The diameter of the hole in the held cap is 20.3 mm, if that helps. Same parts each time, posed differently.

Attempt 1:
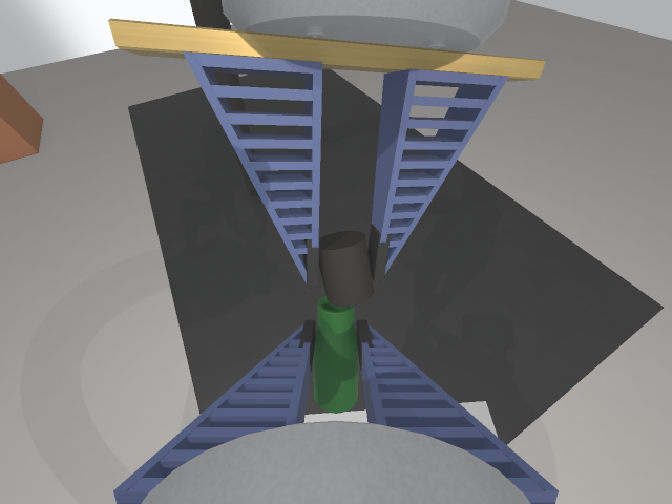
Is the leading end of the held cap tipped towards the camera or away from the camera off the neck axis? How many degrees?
away, 2°
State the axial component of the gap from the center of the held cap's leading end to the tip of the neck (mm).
6.6 mm

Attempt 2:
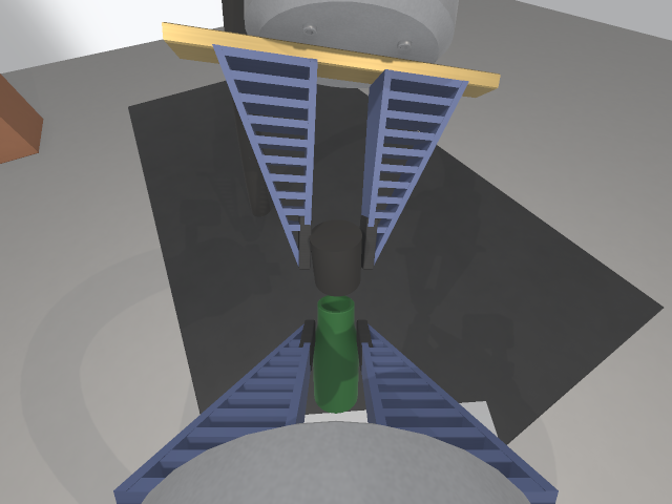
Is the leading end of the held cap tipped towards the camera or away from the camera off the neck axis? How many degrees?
away, 21°
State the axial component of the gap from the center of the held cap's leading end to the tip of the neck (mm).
11.0 mm

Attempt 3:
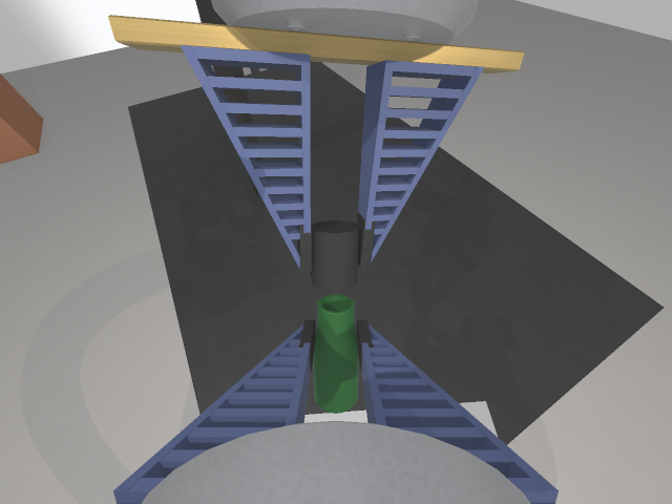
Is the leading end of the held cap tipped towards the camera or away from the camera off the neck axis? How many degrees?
0°
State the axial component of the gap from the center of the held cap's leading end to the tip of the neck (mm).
10.6 mm

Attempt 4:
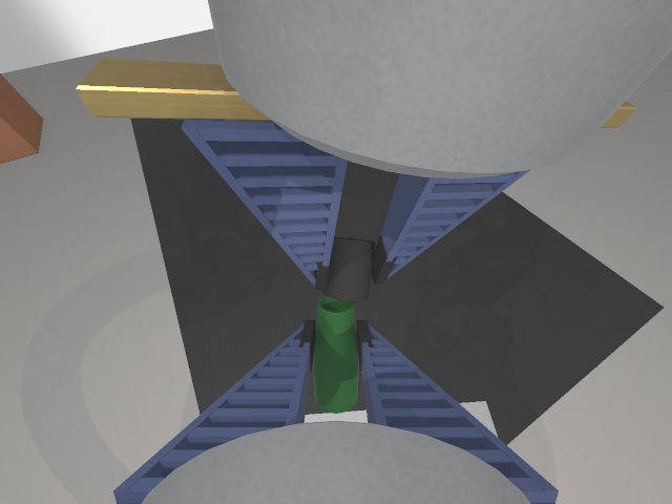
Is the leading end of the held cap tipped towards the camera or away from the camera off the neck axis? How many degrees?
towards, 15°
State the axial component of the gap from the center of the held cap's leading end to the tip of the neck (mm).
3.9 mm

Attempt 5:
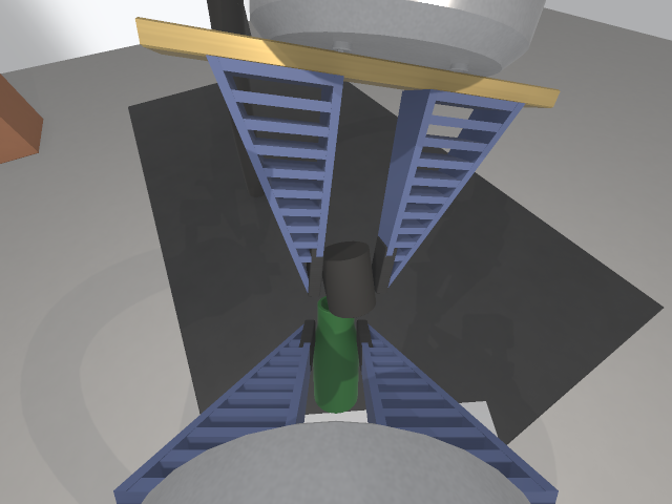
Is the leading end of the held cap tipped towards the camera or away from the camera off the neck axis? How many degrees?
away, 1°
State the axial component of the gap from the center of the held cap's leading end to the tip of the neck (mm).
2.0 mm
